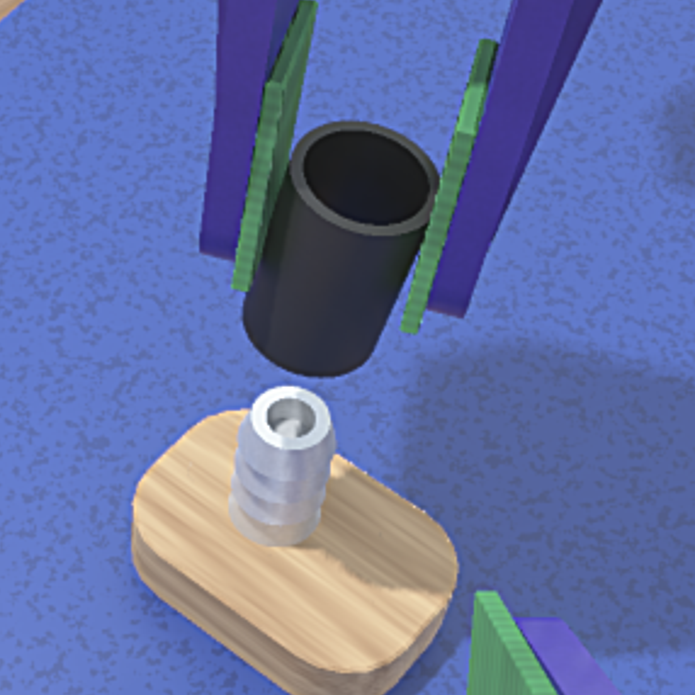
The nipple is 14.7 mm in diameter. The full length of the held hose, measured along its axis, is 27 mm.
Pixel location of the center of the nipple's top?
(290, 417)
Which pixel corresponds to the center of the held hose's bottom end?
(309, 323)
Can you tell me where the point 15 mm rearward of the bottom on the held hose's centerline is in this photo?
(339, 246)
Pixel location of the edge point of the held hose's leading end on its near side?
(299, 377)
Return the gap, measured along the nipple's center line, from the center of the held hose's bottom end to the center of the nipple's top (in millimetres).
26
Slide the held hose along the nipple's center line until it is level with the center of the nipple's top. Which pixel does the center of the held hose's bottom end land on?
(287, 441)
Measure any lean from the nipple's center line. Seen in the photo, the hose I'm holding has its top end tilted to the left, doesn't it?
No
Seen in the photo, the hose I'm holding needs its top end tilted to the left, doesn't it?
Yes
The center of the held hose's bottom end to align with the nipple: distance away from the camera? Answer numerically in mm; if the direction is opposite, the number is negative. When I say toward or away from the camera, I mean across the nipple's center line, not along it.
4
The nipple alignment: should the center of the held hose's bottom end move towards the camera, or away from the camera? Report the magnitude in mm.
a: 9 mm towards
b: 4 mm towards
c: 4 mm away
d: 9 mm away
c
